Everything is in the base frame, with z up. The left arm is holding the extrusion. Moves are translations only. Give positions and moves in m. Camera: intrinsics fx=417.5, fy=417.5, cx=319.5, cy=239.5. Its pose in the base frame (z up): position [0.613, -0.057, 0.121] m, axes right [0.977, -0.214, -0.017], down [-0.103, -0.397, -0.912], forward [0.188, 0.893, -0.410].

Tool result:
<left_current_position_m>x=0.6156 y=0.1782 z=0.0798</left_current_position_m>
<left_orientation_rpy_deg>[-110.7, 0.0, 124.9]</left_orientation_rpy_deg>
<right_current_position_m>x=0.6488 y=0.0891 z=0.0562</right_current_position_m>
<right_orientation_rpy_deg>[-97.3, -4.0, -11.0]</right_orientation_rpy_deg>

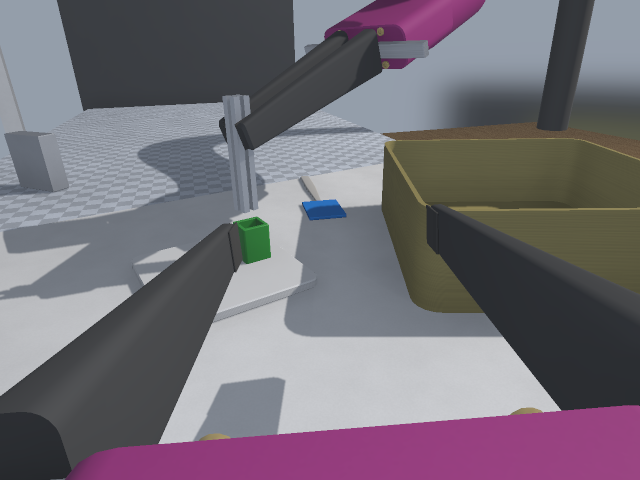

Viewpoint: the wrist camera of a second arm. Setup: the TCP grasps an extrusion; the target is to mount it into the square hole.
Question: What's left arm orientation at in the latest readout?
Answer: [-110.7, 0.0, 124.9]
